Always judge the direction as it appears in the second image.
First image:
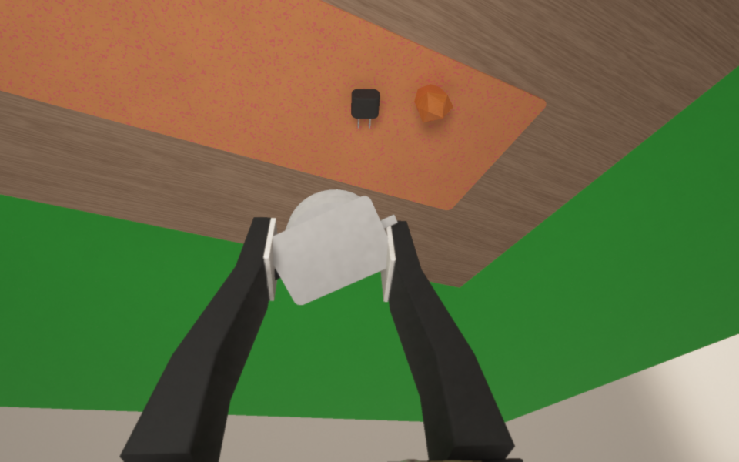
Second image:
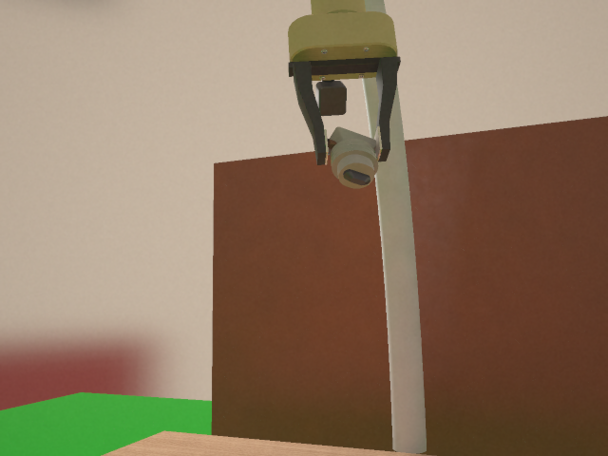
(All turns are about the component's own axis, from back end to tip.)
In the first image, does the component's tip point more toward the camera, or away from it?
away
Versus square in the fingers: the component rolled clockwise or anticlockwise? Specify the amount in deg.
clockwise, 27 deg
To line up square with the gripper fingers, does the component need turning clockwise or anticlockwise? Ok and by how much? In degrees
anticlockwise, 27 deg
